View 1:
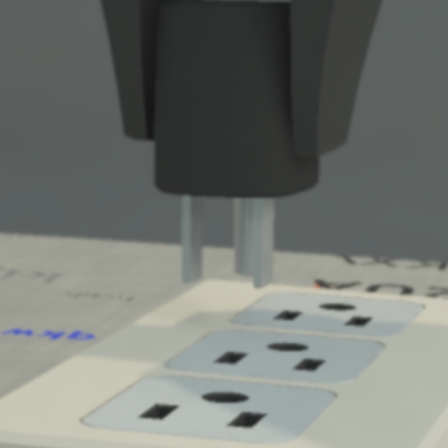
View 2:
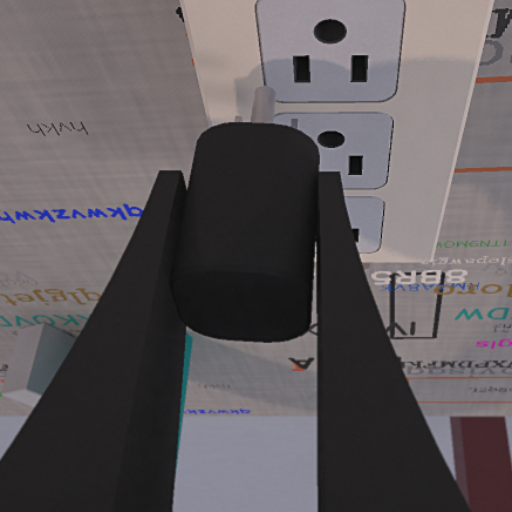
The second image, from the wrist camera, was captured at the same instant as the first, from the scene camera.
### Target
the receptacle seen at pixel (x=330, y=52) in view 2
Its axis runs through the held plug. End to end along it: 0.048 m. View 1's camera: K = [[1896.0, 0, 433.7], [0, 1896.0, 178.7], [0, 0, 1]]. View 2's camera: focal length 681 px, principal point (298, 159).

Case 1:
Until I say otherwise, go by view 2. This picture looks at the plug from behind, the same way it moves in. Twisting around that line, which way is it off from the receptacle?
Clockwise.

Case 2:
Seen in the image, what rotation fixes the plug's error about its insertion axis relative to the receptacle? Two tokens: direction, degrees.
anticlockwise 2

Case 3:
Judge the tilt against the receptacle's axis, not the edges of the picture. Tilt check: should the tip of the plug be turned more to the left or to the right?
left

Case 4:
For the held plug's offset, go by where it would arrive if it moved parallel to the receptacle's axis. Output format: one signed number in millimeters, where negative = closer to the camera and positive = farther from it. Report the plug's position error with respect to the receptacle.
12.1

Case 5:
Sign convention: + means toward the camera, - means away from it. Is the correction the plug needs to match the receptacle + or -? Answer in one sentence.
The correction is +.

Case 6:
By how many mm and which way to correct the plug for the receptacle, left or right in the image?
13.4 mm right
